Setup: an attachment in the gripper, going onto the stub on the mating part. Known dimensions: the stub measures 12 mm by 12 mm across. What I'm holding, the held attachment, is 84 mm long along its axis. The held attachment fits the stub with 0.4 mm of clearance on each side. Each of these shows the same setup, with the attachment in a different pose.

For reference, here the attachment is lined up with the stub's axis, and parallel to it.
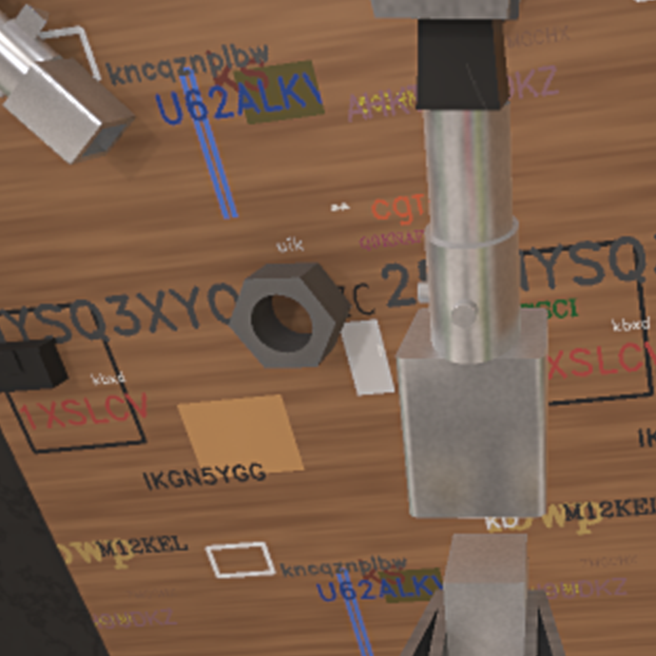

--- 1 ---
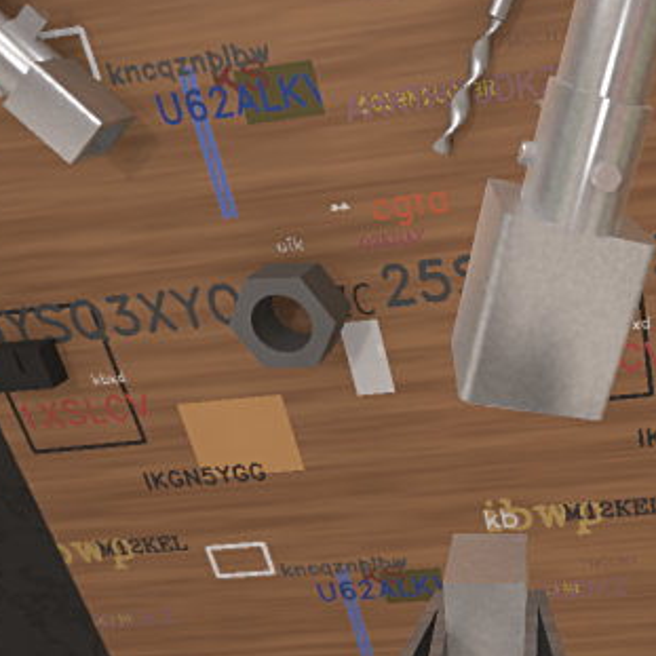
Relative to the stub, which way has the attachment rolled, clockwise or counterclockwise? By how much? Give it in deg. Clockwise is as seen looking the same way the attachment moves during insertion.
11° counterclockwise
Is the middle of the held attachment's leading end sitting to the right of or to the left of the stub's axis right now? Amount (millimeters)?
6 mm right
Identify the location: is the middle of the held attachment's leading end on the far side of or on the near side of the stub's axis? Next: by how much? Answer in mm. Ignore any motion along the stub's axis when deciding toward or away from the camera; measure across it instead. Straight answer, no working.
4 mm to the near side
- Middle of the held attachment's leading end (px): (523, 379)

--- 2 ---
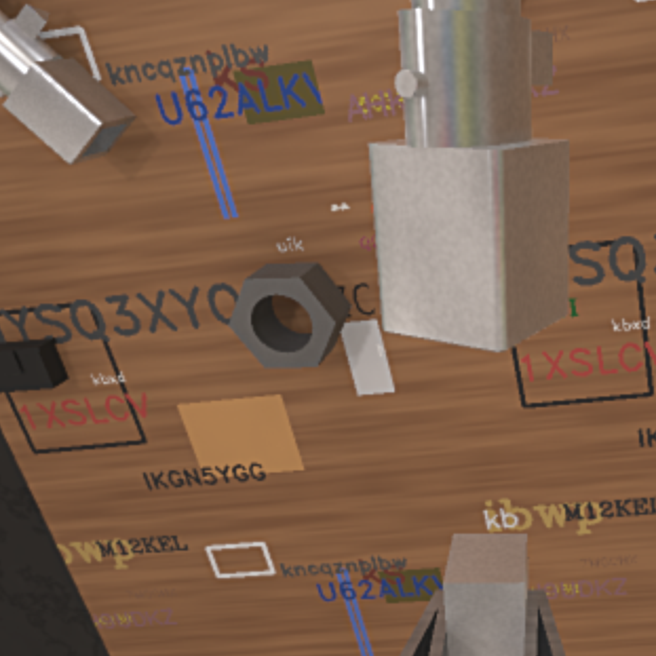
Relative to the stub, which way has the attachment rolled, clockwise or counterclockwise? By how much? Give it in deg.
27° clockwise
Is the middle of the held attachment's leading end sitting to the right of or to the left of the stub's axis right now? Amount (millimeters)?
0 mm
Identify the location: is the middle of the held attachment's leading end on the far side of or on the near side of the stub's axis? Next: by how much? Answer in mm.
0 mm
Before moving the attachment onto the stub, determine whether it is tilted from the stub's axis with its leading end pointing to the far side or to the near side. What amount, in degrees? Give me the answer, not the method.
3° to the near side
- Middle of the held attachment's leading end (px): (478, 322)

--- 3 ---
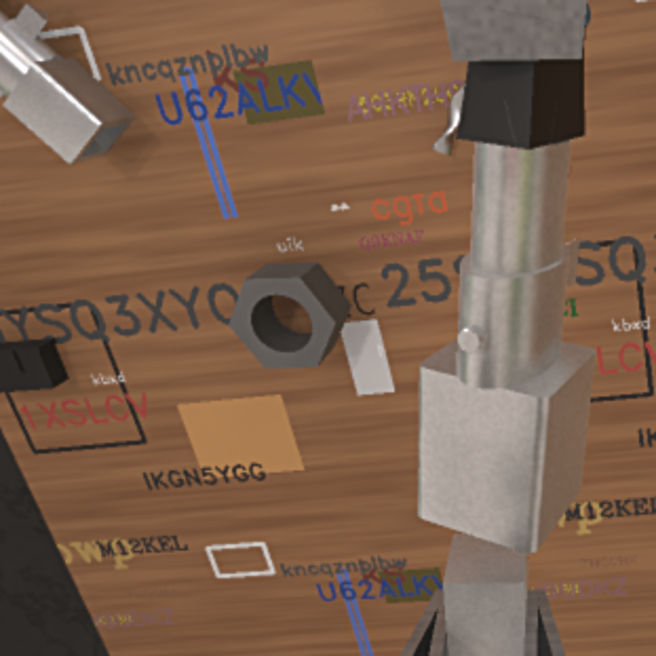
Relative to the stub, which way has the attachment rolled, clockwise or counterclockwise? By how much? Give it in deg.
23° clockwise
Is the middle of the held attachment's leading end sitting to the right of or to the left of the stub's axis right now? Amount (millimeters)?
3 mm right
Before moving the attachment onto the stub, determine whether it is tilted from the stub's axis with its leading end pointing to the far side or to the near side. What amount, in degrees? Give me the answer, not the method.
1° to the far side
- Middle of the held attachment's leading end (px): (502, 502)

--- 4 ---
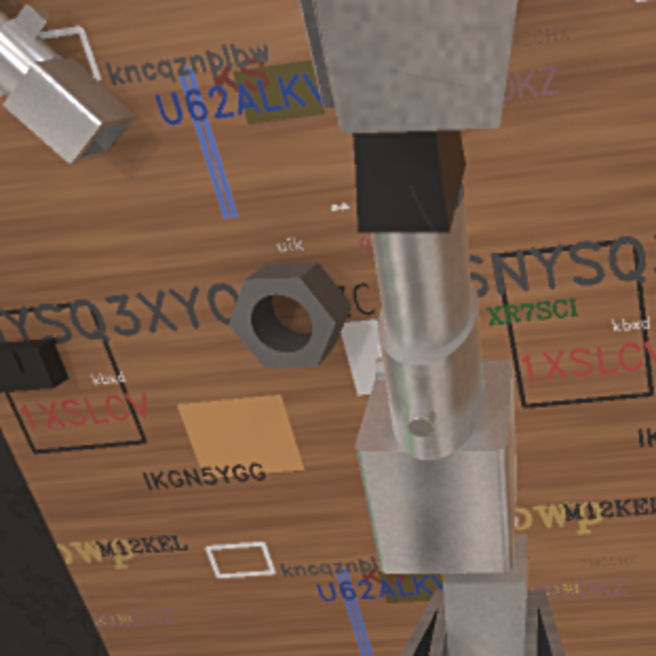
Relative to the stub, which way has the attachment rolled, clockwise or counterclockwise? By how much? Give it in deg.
0°
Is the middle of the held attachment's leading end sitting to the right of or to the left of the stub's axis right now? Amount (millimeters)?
5 mm left
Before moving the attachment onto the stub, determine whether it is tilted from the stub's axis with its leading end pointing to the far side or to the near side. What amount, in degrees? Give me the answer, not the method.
13° to the far side
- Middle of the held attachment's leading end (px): (452, 523)

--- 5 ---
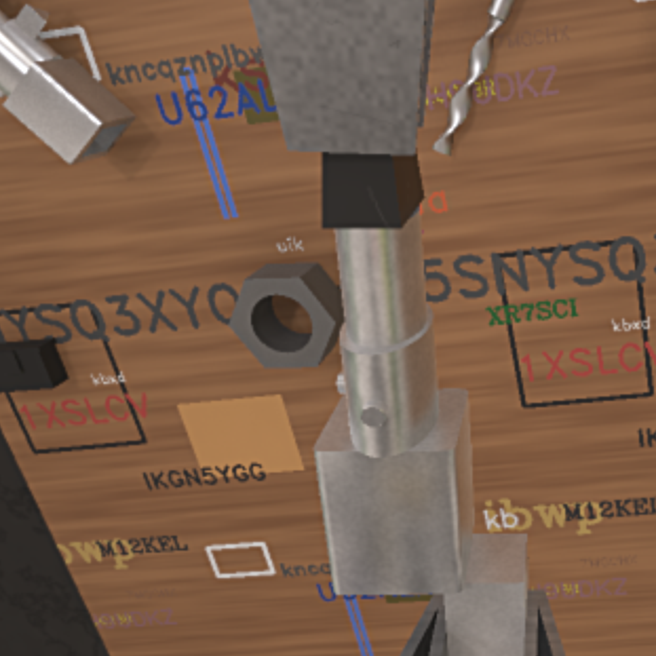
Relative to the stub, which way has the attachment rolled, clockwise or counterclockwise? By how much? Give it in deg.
1° counterclockwise
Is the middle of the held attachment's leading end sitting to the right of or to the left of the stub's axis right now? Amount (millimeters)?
12 mm left
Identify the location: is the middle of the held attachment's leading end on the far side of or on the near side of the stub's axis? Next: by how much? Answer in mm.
3 mm to the far side
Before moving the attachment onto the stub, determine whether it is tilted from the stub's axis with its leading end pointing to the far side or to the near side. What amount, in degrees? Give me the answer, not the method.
0°
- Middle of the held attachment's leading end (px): (408, 554)

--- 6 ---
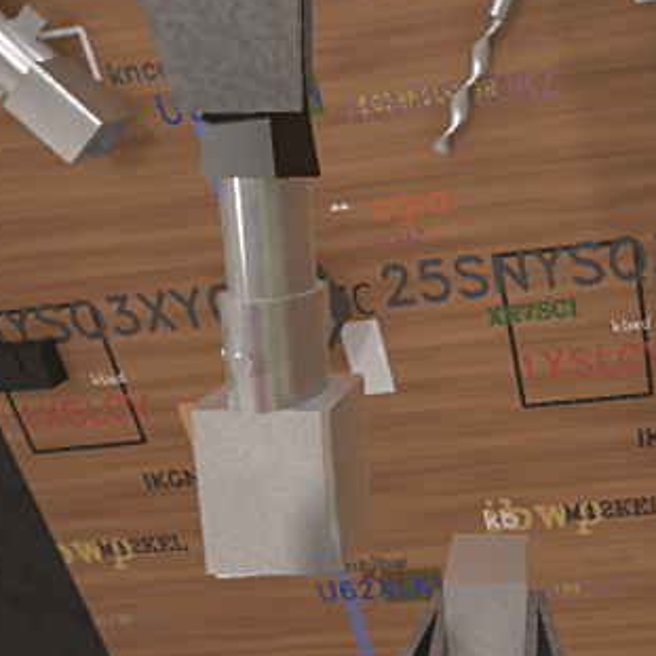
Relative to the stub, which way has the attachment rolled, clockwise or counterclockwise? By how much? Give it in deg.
1° clockwise
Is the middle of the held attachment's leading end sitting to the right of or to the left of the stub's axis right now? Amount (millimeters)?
28 mm left
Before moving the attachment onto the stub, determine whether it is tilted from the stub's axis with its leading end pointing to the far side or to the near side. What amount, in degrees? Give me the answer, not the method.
9° to the near side
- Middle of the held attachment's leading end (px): (295, 543)

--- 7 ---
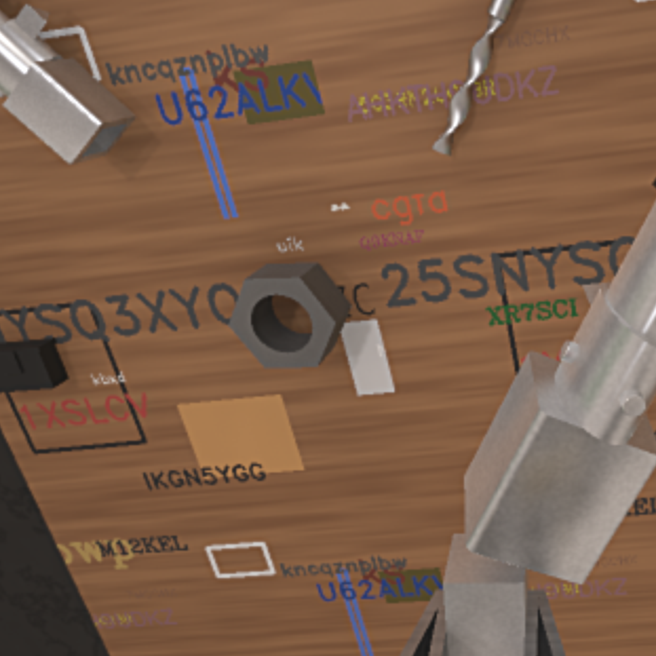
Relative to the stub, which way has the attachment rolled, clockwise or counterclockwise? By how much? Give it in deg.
8° counterclockwise
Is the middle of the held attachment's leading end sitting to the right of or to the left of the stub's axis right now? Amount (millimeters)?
5 mm right
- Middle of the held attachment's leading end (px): (521, 527)
